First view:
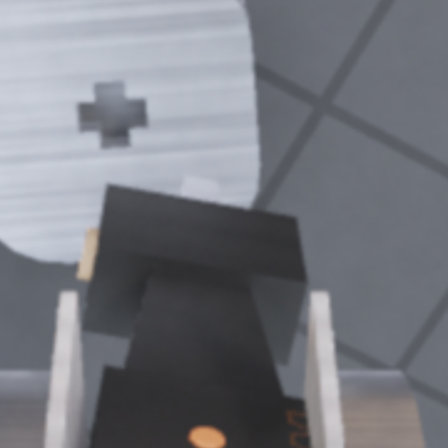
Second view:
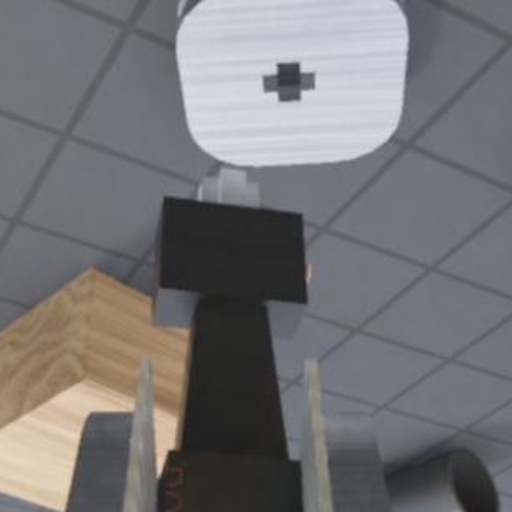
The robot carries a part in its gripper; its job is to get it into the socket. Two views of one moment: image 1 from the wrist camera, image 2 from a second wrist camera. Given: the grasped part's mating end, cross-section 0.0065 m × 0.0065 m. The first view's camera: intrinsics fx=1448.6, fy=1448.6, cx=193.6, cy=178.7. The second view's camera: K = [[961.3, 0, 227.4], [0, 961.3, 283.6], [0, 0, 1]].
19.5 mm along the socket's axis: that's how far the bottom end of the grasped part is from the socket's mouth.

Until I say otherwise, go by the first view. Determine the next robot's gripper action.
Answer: Roll the part 16° anticlockwise, as seen from its back end. Move the part 7.9 mm to the left and 1.2 mm nearer to the camera. Then push it straight in.
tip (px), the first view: (193, 212)
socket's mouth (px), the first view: (112, 115)
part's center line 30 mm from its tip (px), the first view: (193, 394)
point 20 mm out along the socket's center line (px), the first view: (99, 194)
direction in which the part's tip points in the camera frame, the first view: [0.00, -0.37, 0.93]
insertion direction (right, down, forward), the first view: [0.00, -0.37, 0.93]
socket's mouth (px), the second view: (289, 82)
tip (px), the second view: (228, 188)
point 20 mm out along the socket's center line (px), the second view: (295, 202)
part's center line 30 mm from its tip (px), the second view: (228, 423)
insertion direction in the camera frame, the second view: [0.00, -0.81, 0.58]
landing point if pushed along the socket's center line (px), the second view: (228, 71)
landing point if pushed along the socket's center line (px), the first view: (193, 133)
